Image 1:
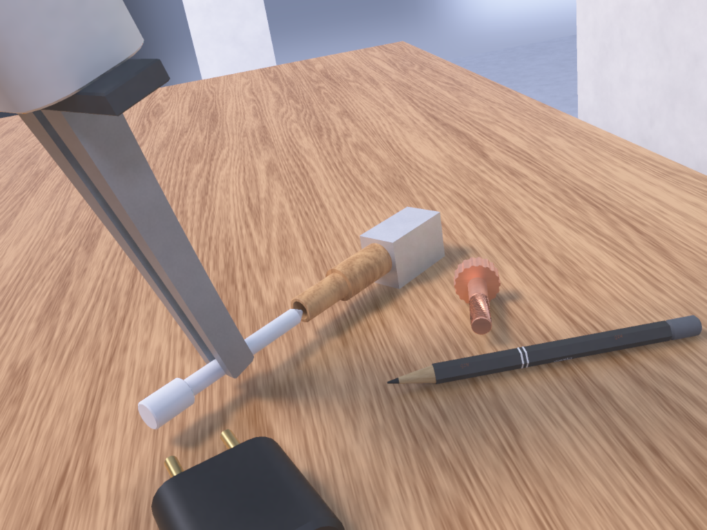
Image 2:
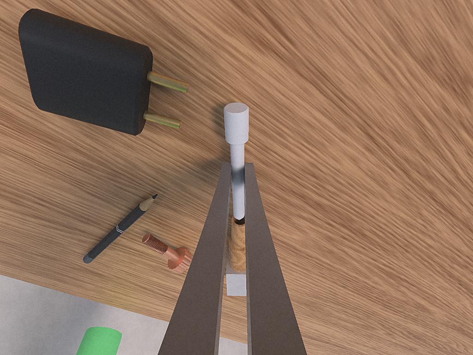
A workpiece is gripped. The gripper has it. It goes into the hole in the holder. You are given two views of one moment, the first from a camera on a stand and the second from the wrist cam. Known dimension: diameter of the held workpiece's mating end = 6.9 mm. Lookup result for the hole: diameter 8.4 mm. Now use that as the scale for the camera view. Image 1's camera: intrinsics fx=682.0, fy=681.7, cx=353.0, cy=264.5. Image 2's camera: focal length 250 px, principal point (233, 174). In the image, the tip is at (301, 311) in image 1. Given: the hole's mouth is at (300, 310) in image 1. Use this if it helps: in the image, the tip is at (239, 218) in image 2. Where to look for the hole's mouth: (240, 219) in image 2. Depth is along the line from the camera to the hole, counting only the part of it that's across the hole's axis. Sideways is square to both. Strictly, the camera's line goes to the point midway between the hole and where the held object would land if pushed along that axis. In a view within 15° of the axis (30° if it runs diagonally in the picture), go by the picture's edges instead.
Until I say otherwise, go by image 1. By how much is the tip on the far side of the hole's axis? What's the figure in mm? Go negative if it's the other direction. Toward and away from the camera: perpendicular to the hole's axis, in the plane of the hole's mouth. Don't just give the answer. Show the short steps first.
Image 1: tip at (301, 311), hole at (300, 310)
Image 2: tip at (239, 218), hole at (240, 219)
Let g be the gap along the axis, d the offset away from image 1's camera, and s the offset downward in image 1
s ≈ 0.7 mm
In image 1 it looks -0.1 mm out along the axis: 0.83 g + 0.55 d = -0.1
In image 2 it looks -0.8 mm across the axis (right is positive): 0.82 d - 0.57 s = -0.8
Solving: g = 0.2 mm, d = -0.5 mm
Answer: -0.5
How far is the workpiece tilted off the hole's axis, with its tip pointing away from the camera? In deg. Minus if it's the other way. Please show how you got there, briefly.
Tip at (301, 311)
50 mm back along its center line: (207, 375)
If it were straight, that would be at (205, 374)
The difference has a component of 1.5 px towards the camera
At about 1.16 px/mm, that's 1.5 / 1.16 = 1.3 mm
Its back end leans asin(1.3 / 50) = 1° that way, so its tip points away from the camera
Answer: +1
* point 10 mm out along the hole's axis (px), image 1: (282, 321)
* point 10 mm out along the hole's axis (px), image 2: (240, 209)
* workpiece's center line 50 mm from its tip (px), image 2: (237, 156)
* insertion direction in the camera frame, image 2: [0.00, 0.75, 0.66]
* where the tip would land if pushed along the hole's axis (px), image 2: (239, 219)
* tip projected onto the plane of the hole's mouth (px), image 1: (301, 311)
